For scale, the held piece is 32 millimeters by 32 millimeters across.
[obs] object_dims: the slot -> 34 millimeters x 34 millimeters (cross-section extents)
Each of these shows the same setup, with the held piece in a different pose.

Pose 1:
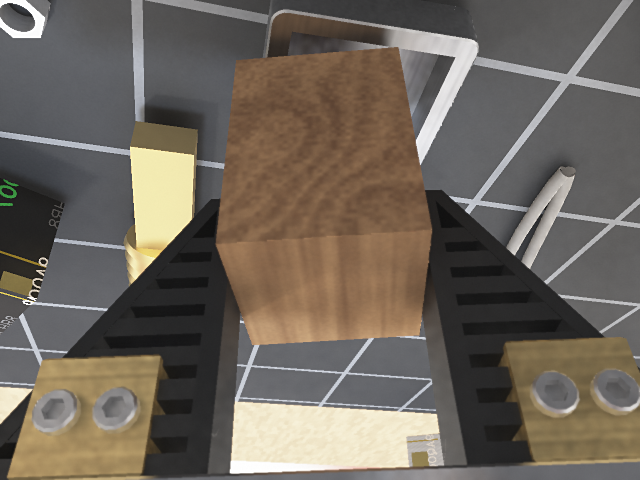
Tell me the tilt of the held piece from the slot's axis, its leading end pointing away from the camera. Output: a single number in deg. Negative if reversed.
+4
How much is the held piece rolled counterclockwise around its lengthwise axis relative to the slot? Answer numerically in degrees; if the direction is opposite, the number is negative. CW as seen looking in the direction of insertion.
+15
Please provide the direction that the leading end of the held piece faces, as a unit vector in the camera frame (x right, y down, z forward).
[-0.02, -0.79, 0.62]

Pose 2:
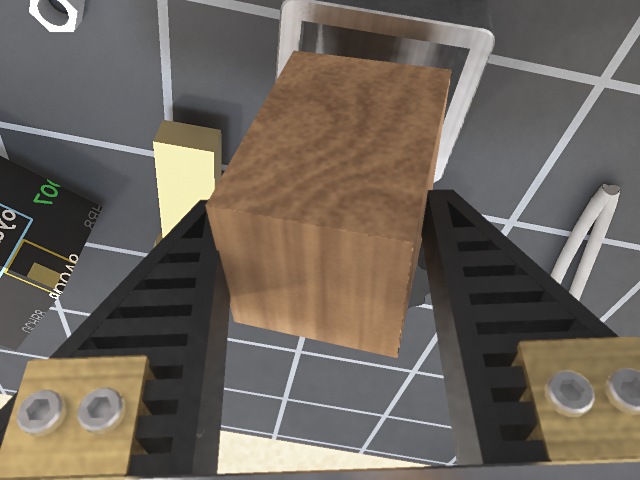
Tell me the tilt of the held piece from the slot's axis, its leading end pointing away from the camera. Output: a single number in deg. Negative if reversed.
+2
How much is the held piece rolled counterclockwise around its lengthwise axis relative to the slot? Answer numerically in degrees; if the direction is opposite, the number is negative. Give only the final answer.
+9
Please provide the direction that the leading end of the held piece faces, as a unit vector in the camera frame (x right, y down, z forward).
[0.26, -0.72, 0.64]

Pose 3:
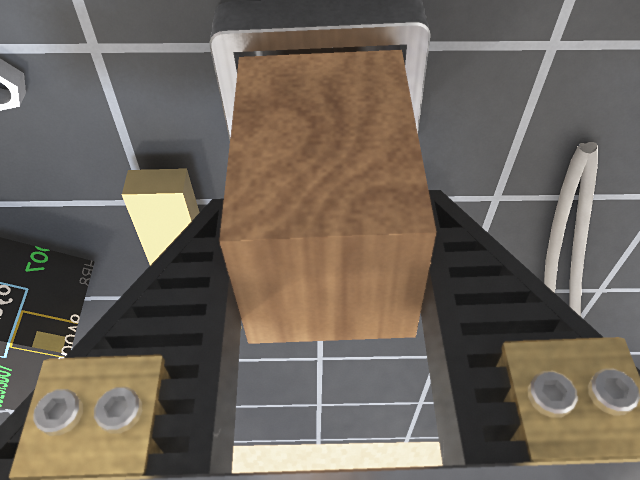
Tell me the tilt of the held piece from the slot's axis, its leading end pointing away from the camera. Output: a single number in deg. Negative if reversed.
0
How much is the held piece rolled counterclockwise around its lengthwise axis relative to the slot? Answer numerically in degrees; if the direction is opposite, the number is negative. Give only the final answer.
0
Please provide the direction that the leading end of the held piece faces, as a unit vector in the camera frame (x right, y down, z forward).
[-0.02, -0.79, 0.62]

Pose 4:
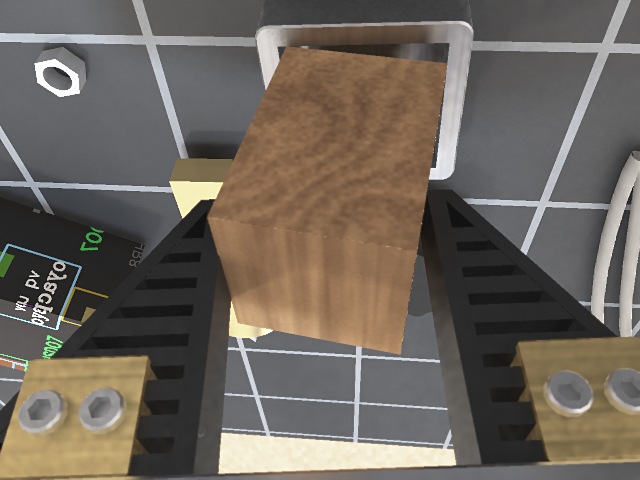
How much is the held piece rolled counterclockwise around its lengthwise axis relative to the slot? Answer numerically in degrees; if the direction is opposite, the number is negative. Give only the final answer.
-3
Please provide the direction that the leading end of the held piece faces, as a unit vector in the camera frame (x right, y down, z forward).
[0.23, -0.77, 0.60]

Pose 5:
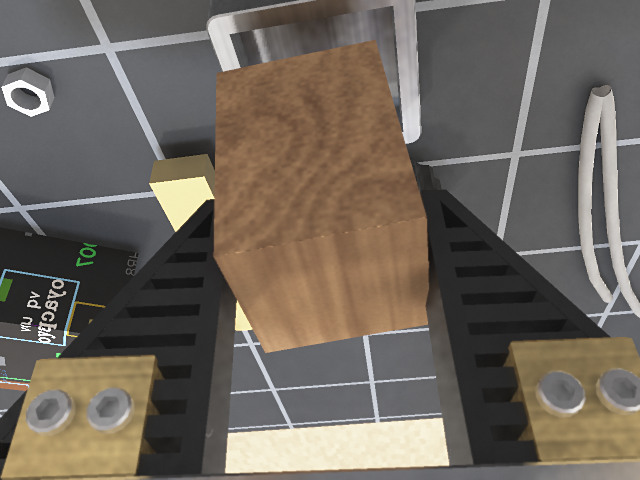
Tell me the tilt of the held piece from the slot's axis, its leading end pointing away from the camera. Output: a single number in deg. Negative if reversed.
+1
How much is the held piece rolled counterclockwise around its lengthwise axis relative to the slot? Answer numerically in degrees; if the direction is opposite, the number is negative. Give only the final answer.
0
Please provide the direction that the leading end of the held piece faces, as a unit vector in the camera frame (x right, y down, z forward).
[-0.10, -0.78, 0.62]

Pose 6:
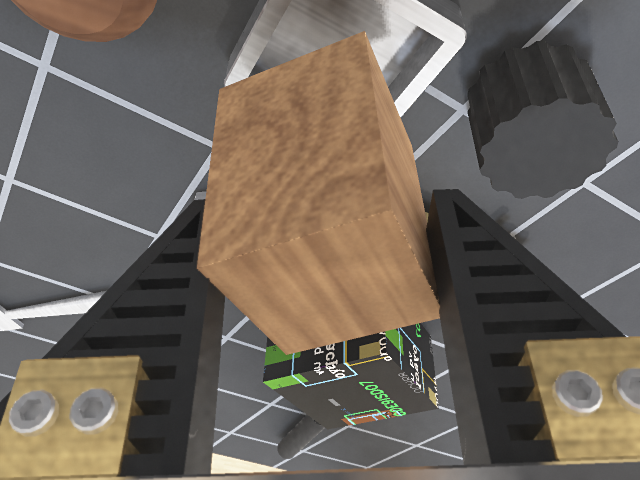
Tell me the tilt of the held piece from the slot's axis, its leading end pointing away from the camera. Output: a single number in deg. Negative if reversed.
-1
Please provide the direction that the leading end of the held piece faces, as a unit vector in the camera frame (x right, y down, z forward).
[-0.03, -0.78, 0.63]

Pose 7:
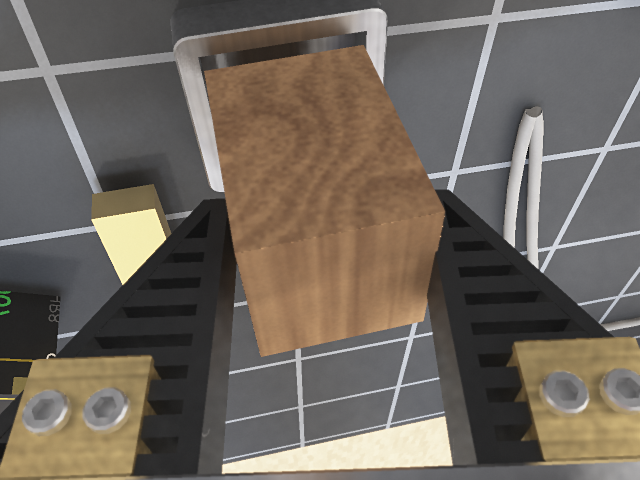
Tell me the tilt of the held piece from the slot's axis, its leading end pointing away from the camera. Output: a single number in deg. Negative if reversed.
0
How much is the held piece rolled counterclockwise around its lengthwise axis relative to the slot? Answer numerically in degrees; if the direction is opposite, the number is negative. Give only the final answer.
0
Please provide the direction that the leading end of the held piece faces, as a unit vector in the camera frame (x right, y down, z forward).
[-0.22, -0.75, 0.62]
